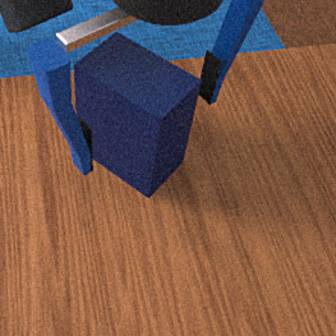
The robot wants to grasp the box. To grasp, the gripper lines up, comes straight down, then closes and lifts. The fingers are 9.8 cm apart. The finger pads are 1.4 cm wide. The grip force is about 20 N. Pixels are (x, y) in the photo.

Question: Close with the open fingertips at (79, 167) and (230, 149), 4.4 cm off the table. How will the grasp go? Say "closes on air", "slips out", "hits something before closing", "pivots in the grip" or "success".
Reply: slips out
